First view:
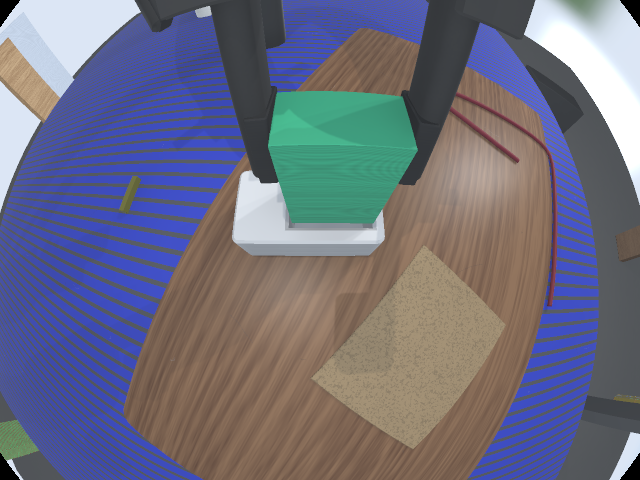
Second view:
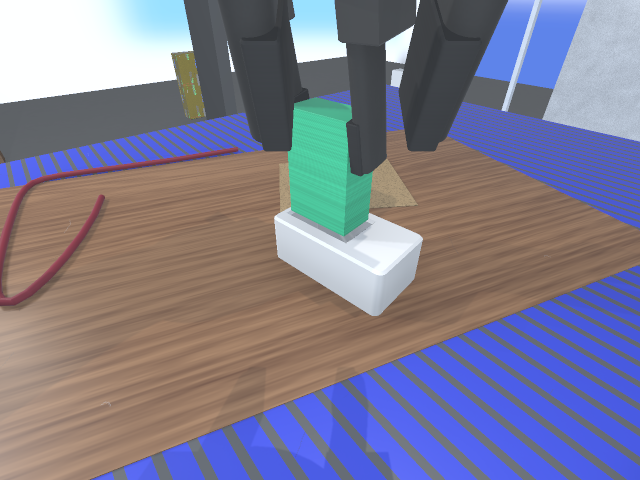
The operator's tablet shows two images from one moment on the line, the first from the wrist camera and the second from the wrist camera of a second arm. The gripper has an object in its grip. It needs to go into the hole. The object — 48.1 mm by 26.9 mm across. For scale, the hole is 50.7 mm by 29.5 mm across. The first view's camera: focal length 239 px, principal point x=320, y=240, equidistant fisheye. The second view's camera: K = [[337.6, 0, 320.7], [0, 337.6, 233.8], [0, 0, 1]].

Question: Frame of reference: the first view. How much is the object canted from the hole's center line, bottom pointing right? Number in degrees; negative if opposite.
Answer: -0.1
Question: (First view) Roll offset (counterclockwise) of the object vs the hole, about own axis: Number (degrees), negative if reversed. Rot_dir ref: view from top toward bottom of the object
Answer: 0.0
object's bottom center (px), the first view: x=332, y=202
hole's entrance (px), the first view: x=330, y=204
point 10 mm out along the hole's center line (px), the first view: x=331, y=196
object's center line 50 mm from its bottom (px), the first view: x=338, y=153
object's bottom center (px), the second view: x=328, y=215
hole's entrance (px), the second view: x=330, y=217
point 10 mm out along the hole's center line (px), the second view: x=330, y=204
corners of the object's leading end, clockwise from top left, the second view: x=291, y=210, x=316, y=197, x=368, y=219, x=343, y=237
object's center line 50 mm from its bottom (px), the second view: x=329, y=146
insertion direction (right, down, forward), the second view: [0.00, 0.81, 0.58]
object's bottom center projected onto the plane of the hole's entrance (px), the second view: x=328, y=216
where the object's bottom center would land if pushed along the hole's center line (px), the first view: x=332, y=203
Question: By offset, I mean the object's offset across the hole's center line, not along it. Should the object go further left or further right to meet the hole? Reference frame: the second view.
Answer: right
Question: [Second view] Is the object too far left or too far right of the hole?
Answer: left
